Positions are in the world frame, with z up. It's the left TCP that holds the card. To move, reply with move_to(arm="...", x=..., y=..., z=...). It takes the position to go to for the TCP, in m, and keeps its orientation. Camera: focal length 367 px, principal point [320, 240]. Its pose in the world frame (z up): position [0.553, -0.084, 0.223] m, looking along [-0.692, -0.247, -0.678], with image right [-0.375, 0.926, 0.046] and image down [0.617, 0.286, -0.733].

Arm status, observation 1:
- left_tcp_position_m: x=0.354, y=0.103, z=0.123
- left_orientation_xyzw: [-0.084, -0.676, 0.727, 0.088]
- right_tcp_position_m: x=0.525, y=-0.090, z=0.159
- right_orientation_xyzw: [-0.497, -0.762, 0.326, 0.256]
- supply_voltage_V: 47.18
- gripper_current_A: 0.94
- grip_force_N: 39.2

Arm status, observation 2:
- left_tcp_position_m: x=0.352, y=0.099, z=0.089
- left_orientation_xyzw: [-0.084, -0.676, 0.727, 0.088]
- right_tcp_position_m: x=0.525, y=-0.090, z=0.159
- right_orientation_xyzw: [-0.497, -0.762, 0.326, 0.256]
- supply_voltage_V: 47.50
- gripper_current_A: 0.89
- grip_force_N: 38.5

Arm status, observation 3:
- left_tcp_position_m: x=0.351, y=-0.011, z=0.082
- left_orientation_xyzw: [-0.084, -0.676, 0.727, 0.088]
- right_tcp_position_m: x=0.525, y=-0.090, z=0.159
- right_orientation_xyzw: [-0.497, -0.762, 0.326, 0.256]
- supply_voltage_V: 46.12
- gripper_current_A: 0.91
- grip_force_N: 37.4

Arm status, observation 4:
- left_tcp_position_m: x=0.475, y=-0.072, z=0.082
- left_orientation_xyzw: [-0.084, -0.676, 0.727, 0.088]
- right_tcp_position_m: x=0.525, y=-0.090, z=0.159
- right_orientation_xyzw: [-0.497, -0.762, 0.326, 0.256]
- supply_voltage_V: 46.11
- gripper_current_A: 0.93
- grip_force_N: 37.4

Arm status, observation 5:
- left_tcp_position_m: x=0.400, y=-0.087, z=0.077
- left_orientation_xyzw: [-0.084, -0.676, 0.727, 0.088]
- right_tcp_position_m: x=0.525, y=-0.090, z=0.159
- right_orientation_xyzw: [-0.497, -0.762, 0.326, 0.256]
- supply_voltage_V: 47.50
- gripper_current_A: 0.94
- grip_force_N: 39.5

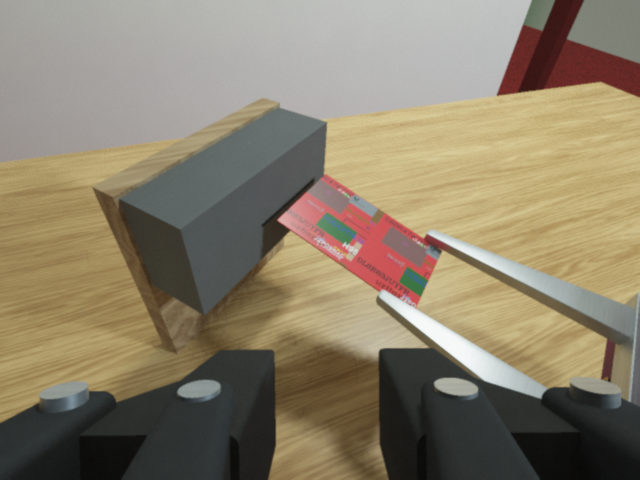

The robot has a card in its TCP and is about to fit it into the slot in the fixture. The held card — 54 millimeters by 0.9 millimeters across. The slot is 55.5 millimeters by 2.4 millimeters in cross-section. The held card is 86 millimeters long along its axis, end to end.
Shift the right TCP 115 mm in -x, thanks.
move_to(arm="right", x=0.410, y=-0.090, z=0.159)
